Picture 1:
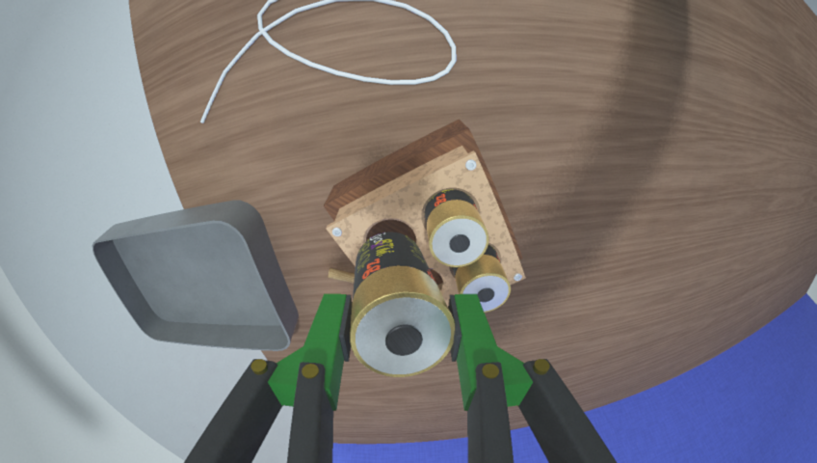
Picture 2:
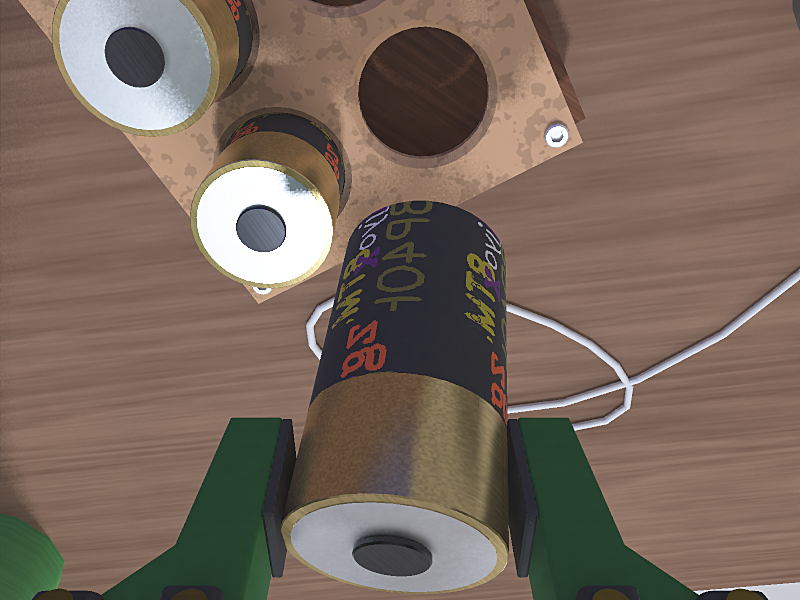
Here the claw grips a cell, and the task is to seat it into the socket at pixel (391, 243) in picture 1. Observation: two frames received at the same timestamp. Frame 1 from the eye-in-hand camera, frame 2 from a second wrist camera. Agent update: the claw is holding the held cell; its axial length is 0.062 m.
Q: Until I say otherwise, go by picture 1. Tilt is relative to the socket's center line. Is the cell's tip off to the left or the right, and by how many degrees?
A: The left, 5°

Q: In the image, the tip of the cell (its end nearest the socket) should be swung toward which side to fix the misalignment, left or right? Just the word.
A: right

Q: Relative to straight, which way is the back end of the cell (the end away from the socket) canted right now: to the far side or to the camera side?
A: Camera side

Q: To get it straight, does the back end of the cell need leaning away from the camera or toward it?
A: Away from the camera

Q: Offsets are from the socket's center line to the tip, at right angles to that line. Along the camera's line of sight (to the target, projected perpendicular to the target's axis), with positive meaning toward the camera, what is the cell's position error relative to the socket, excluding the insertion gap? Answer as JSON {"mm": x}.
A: {"mm": 20.2}

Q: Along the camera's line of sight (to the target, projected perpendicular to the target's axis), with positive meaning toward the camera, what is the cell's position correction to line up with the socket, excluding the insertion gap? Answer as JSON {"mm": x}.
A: {"mm": -20.2}
